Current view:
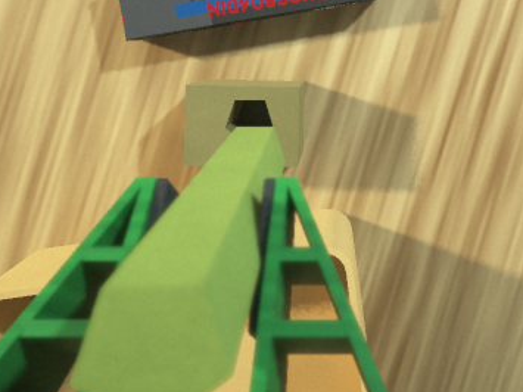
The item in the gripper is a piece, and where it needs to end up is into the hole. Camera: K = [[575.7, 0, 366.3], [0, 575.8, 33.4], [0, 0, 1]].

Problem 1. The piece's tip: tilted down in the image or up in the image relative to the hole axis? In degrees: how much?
0°

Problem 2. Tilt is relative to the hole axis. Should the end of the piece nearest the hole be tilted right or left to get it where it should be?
right

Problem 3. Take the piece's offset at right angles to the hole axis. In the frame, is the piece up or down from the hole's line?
It's up from the line in the frame.

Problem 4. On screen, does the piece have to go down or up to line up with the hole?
Down
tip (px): [255, 152]
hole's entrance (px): [249, 120]
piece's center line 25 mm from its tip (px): [243, 175]
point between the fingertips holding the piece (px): [223, 190]
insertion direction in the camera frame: [-0.03, -0.01, 1.00]
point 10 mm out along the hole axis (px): [245, 124]
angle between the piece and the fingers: 55°
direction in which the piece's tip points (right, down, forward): [-0.09, -0.01, 1.00]
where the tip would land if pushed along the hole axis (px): [283, 114]
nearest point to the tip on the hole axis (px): [205, 161]
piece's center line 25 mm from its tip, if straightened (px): [237, 175]
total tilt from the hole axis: 3°
